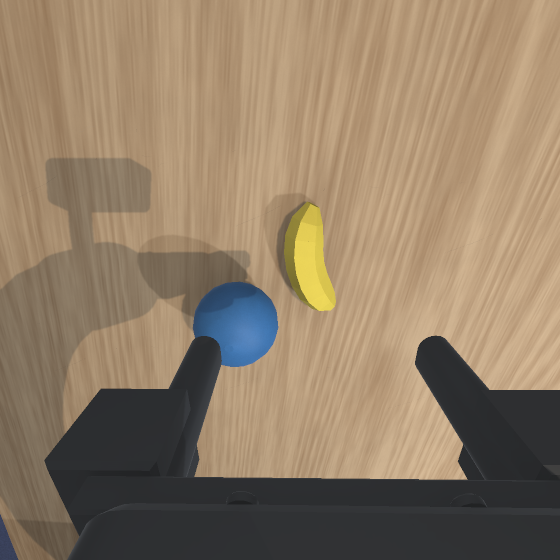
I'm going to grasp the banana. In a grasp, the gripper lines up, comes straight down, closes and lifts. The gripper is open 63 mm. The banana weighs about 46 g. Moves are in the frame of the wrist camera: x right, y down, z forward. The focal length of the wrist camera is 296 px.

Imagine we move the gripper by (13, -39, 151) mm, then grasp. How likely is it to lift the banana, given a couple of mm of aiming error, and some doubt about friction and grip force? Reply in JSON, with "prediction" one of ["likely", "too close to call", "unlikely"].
{"prediction": "too close to call"}
